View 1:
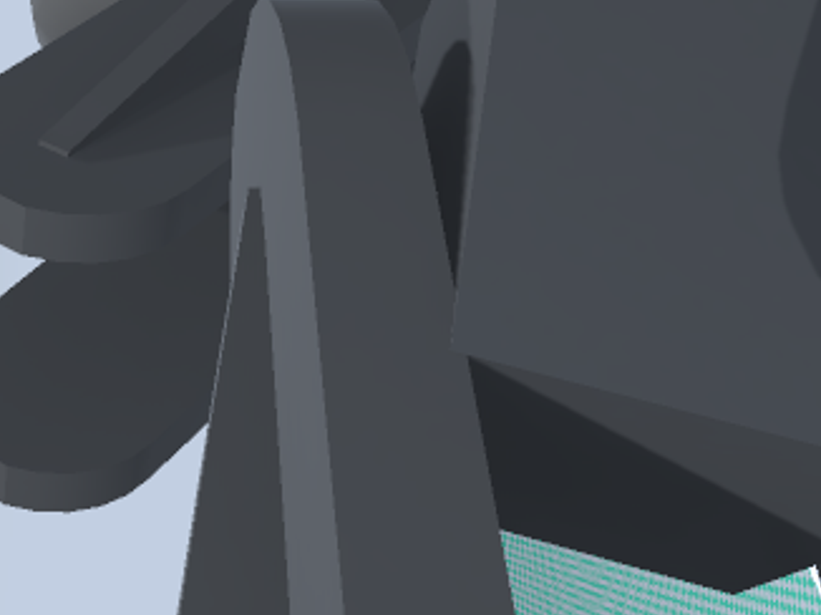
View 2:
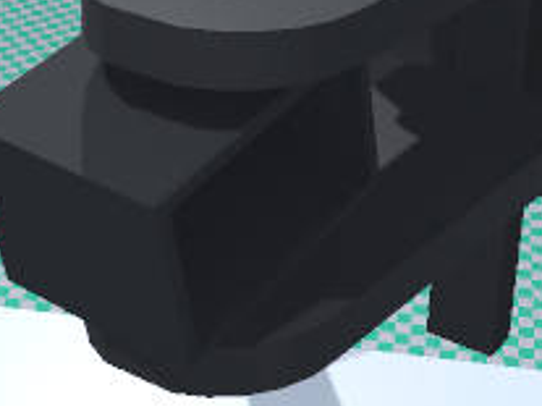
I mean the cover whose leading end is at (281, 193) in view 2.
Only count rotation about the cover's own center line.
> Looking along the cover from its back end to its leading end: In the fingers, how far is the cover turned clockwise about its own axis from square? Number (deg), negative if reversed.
15.0

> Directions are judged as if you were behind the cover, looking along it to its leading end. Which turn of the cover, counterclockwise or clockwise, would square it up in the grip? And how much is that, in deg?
counterclockwise, 15.0°

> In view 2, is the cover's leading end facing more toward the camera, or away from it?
toward
